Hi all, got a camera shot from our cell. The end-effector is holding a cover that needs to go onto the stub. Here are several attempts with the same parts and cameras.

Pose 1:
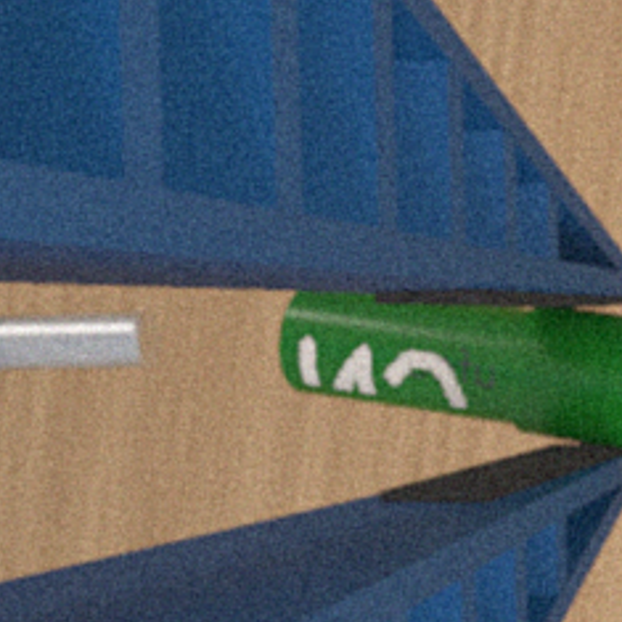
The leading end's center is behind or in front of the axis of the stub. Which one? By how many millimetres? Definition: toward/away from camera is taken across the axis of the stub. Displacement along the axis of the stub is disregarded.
in front, 2.1 mm

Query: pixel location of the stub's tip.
(150, 339)

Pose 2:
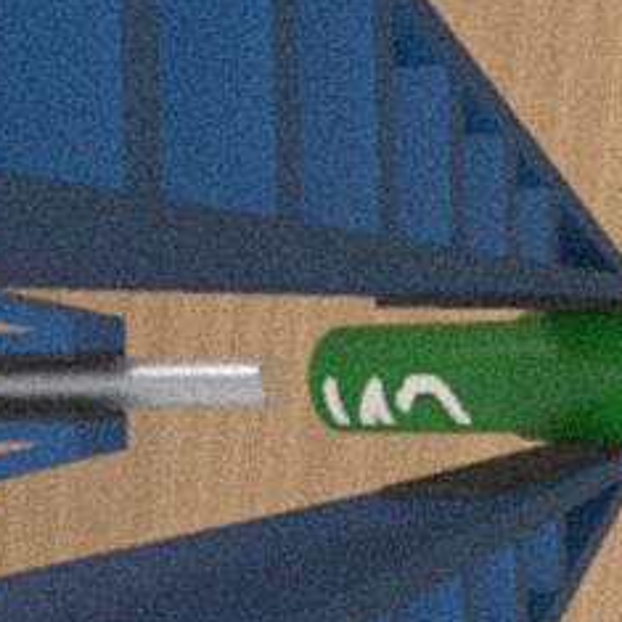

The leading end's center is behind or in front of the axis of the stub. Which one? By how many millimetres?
in front, 1.4 mm

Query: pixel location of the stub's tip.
(275, 381)

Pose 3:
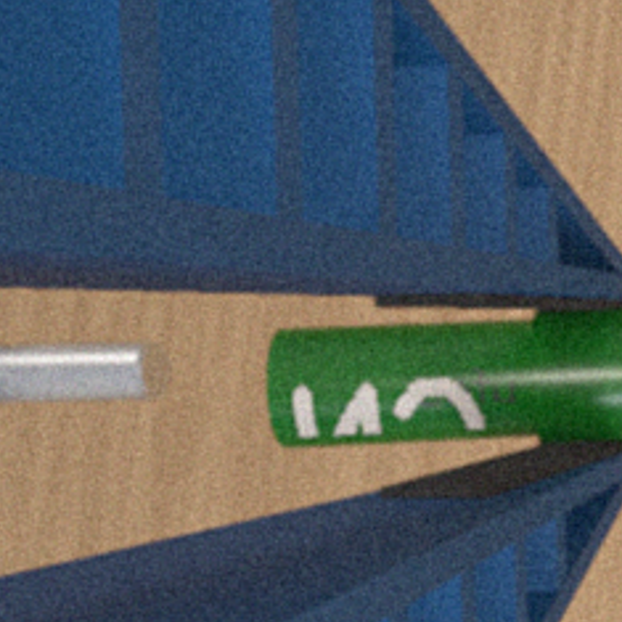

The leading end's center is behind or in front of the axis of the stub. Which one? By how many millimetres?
behind, 0.4 mm

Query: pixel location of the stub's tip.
(156, 370)

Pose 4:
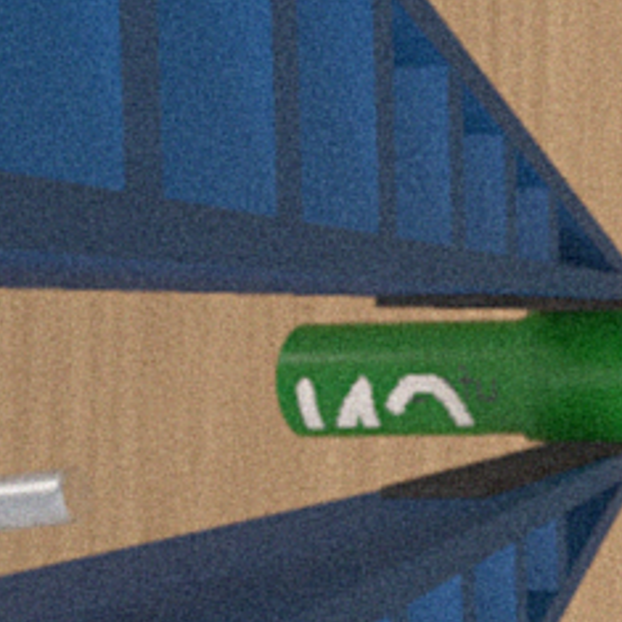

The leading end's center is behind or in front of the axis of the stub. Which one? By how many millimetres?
behind, 2.8 mm

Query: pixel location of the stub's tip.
(78, 494)

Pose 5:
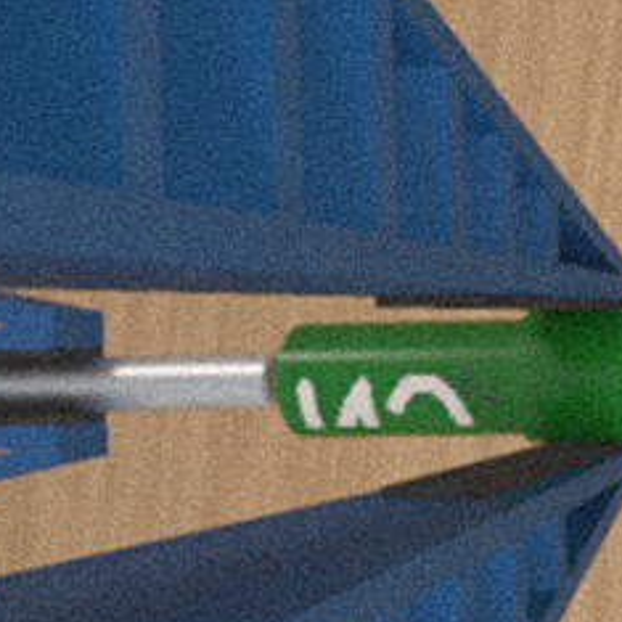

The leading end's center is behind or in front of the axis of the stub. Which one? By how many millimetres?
0.0 mm

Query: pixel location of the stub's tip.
(280, 381)

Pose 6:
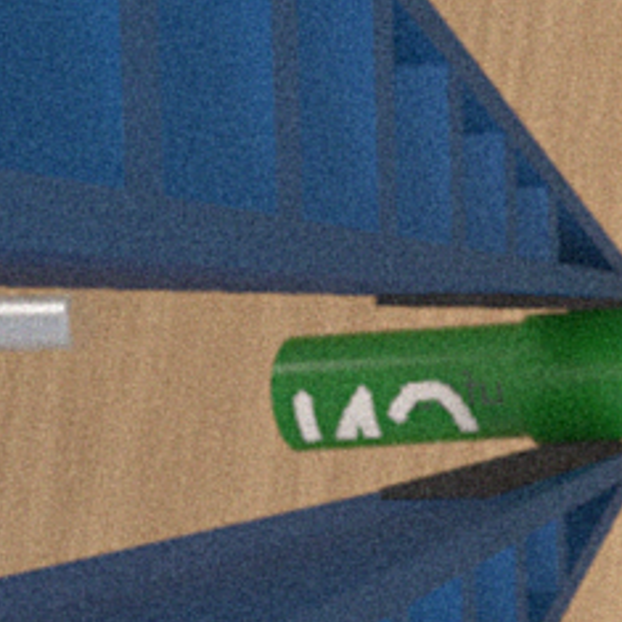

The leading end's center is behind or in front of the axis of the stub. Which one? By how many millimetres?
in front, 0.1 mm

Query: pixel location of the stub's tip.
(82, 321)

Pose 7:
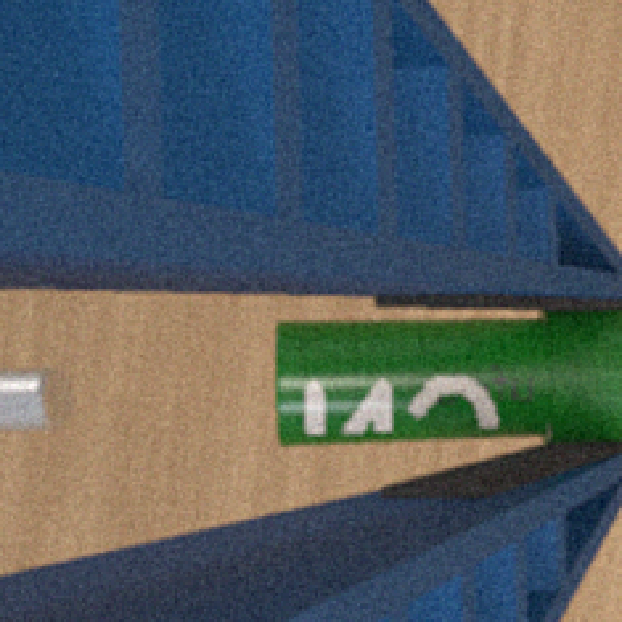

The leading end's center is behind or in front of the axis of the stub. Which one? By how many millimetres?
behind, 1.3 mm

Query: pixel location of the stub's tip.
(58, 398)

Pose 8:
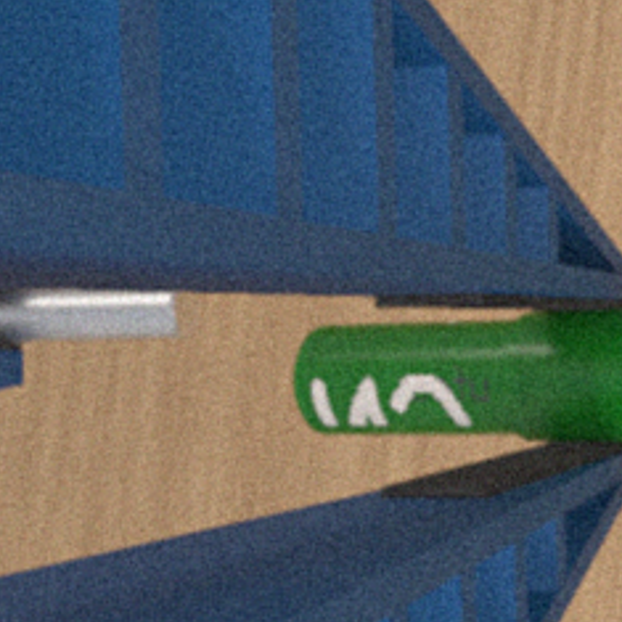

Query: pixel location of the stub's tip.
(187, 311)
